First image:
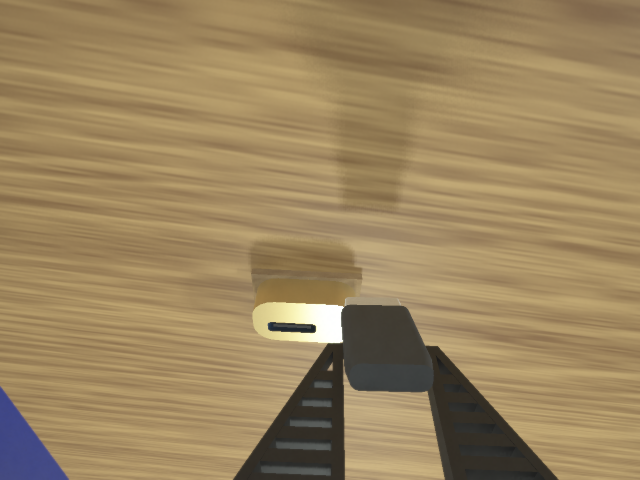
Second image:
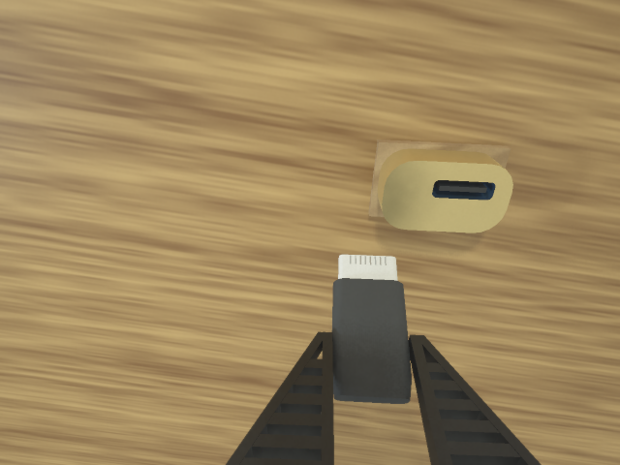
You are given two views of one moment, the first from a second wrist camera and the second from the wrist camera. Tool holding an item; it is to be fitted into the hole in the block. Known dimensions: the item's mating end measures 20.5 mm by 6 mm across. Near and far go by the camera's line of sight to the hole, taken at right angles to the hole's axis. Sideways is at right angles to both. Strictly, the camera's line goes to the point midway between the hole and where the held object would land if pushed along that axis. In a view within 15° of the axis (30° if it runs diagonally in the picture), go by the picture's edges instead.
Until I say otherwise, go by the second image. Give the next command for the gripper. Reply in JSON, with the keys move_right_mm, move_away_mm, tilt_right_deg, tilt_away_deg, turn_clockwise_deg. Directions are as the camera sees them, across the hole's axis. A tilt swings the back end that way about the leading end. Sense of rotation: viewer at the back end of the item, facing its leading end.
{"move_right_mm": 40.0, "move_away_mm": -7.7, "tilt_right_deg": 13, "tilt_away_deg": -24, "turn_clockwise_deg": 2}
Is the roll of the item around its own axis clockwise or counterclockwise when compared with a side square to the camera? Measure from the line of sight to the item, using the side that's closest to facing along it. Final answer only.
Clockwise
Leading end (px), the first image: [371, 304]
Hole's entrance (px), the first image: [292, 327]
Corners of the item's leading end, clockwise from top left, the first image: [344, 296], [399, 297], [398, 312], [344, 311]
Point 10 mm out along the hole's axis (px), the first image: [289, 347]
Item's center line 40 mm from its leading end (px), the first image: [386, 361]
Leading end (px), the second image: [366, 259]
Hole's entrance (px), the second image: [463, 190]
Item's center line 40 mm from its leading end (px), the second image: [370, 371]
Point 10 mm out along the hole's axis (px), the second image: [473, 202]
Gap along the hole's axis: 7 mm
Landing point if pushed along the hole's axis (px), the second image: [365, 249]
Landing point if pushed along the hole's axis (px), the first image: [370, 291]
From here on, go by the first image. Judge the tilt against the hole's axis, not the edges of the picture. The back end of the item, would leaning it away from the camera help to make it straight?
Yes
